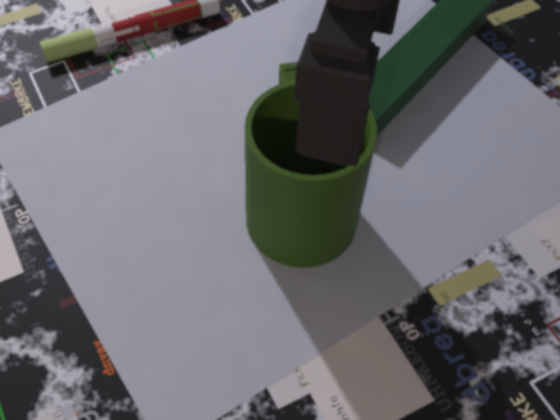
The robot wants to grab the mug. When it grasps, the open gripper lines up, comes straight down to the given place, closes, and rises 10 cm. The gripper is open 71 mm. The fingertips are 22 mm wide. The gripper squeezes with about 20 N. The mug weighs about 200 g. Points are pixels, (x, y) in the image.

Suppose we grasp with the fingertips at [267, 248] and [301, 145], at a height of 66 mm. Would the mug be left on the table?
No
